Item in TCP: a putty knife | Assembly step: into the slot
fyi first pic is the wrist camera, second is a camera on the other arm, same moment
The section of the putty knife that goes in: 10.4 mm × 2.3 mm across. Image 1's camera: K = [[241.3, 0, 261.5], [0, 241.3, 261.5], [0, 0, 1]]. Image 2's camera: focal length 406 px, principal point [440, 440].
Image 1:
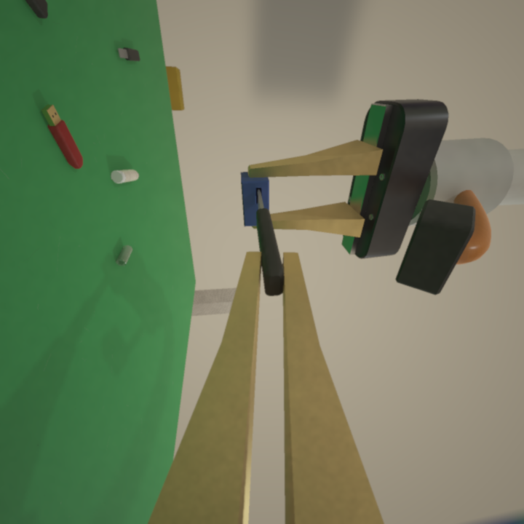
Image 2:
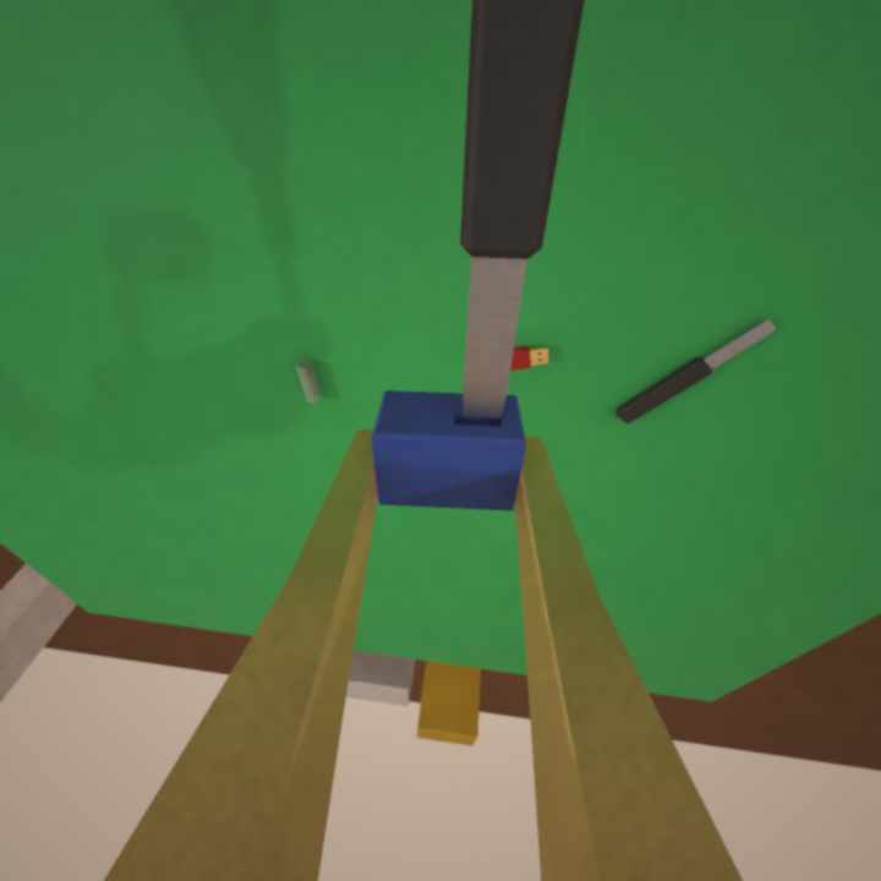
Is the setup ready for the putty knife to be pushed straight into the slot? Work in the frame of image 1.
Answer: Yes. It's lined up and straight, so slide it straight in.
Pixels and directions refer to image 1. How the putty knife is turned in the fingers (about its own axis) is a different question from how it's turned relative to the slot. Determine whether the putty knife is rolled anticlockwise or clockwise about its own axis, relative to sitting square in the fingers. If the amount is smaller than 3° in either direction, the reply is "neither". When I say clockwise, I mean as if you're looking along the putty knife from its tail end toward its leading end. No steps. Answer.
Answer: neither
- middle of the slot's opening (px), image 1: [258, 195]
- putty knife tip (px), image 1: [258, 195]
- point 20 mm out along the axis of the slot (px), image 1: [260, 206]
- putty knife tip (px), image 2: [481, 415]
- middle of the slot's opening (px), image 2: [479, 419]
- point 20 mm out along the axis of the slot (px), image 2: [486, 347]
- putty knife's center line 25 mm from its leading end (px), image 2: [492, 320]
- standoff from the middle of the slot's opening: 1.3 mm
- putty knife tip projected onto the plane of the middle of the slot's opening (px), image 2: [481, 419]
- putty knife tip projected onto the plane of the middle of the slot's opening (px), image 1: [258, 195]
